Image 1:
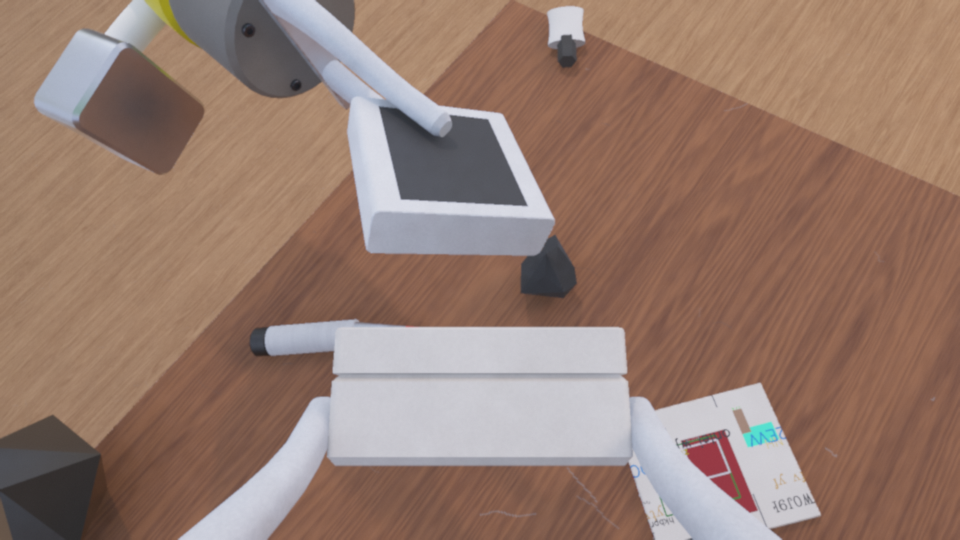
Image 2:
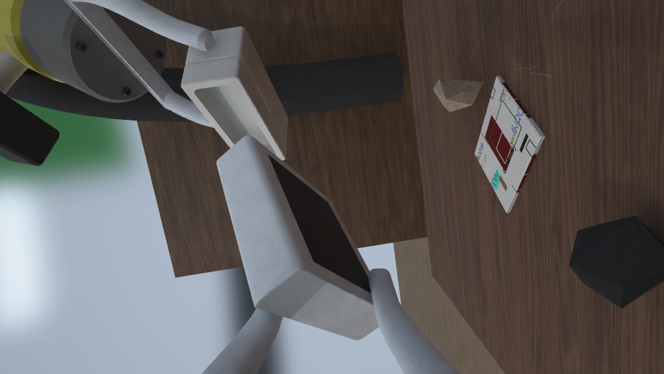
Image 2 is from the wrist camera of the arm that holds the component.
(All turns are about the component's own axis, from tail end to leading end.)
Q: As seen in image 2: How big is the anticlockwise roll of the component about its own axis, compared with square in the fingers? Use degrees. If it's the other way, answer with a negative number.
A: 34

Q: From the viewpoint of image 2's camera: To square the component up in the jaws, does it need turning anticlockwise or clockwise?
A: clockwise

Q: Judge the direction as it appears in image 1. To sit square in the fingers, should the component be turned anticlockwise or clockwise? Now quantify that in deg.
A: 34 deg anticlockwise
